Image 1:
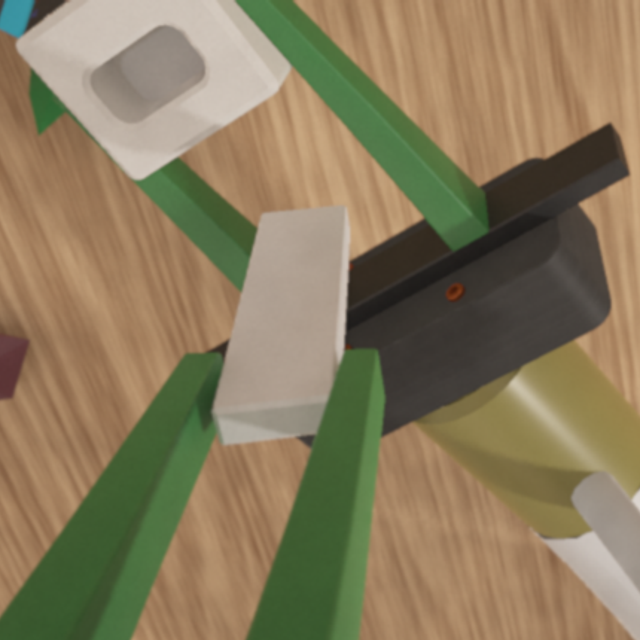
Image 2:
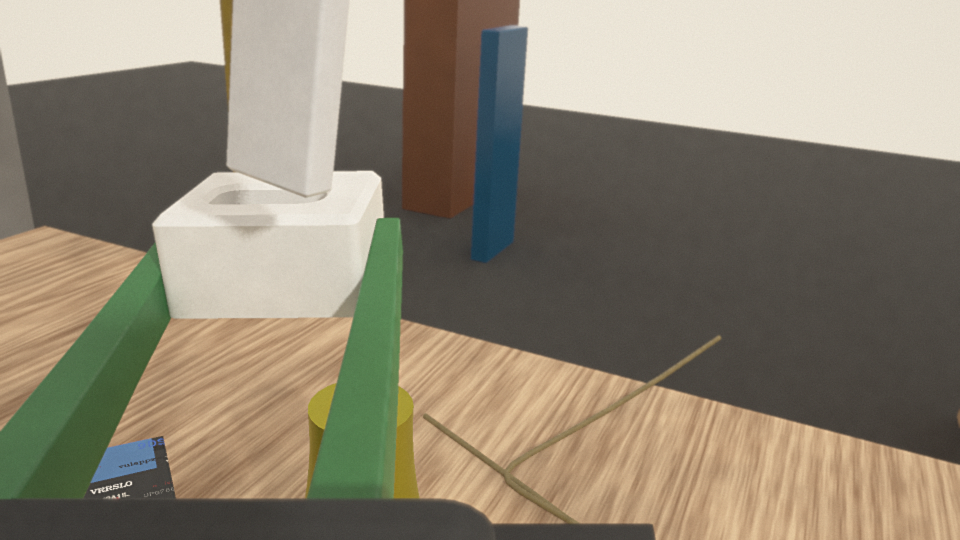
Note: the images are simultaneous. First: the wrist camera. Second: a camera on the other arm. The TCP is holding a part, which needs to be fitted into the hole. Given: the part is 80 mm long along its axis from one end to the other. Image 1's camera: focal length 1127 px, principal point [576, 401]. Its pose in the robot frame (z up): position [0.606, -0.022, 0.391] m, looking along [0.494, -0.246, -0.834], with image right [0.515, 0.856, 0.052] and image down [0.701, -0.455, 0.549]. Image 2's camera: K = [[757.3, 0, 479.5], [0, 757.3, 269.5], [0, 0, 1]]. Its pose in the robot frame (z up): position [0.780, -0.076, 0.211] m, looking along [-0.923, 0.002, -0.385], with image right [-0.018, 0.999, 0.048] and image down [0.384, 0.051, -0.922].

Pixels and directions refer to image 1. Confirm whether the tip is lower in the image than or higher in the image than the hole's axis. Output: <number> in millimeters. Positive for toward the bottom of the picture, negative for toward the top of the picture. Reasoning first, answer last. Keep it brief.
Tip at [306, 222], hole at [145, 77]
Gap along the axis ≈ 13.2 mm
Pushed straight in, it lands at [318, 194]
Its miss has a component of 118.5 px toward the bottom of the picture
Scale that way ≈ 4.7 px/mm
Offset = 118.5 / 4.7 = 25.2 mm
Final answer: 25.2
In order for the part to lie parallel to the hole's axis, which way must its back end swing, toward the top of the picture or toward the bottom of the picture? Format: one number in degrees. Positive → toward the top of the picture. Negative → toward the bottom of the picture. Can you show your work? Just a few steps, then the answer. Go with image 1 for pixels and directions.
Tip at [306, 222]
50 mm back along its center line: [290, 329]
If it were straight, that would be at [247, 356]
The difference has a component of 24.9 px toward the top of the picture
At about 5.19 px/mm, that's 24.9 / 5.19 = 4.8 mm
Its back end leans asin(4.8 / 50) = 6° that way, so its tip points toward the bottom of the picture
Final answer: -6
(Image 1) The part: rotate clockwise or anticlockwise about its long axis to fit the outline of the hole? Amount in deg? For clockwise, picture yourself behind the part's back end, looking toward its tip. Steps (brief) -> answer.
Across its tip, its midline runs from [267, 226] to [344, 218]
Matched to the hole, that would run from [275, 242] to [337, 201]
So it's rolled about 28° clockwise
Final answer: anticlockwise, 28°
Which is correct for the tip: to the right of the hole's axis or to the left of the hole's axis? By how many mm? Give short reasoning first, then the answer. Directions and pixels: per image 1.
Tip at [306, 222], hole at [145, 77]
Gap along the axis ≈ 13.2 mm
Pushed straight in, it lands at [318, 194]
Its miss has a component of 151.2 px to the right
Scale that way ≈ 4.85 px/mm
Offset = 151.2 / 4.85 = 31.2 mm
Final answer: right, 31.2 mm
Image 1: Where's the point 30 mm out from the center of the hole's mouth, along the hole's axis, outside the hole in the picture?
[92, 135]
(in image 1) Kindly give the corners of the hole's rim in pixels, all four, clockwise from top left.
[79, 80], [167, 18], [212, 74], [125, 133]
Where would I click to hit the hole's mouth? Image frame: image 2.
[268, 193]
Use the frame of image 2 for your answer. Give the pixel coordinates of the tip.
[278, 181]
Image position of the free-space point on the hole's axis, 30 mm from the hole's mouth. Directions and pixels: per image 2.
[249, 45]
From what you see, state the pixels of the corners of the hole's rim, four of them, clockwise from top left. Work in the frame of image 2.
[201, 202], [222, 185], [330, 184], [317, 201]
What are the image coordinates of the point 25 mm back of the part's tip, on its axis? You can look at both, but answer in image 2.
[289, 16]
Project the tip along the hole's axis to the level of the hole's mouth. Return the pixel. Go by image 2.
[287, 259]
